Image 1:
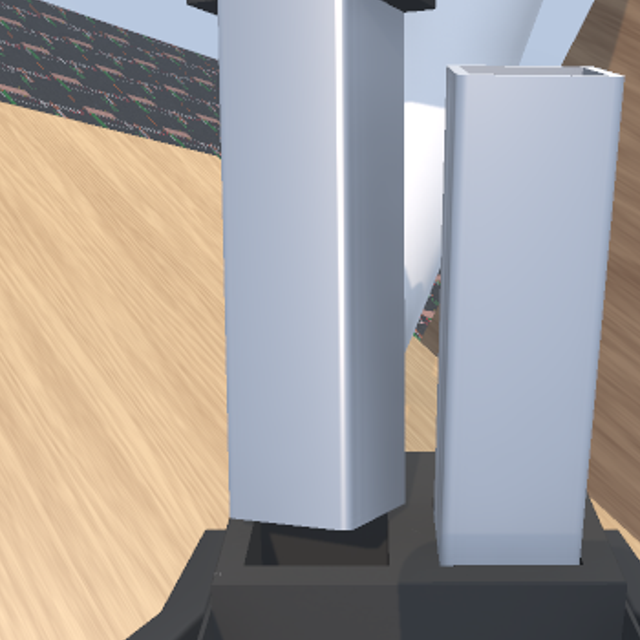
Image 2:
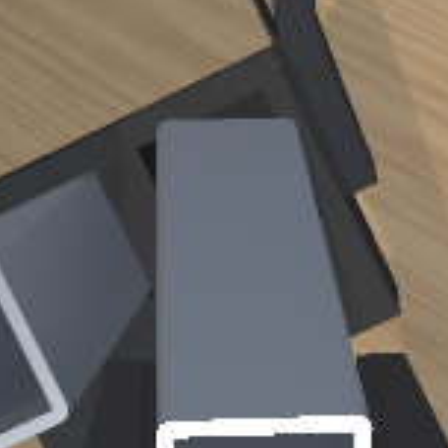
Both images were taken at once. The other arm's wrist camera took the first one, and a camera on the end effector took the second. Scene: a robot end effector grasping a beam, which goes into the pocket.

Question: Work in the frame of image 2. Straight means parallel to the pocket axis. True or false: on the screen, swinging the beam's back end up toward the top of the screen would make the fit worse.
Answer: False
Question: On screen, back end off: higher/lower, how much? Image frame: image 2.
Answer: Lower, 13°
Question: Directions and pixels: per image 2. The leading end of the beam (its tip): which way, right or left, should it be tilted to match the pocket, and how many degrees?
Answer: Right, 7°
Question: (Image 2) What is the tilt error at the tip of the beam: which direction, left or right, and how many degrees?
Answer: Left, 7°
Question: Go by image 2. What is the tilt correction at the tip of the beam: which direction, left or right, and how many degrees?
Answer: Right, 7°
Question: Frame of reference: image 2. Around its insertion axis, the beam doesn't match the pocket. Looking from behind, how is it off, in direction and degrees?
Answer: Clockwise by 25°
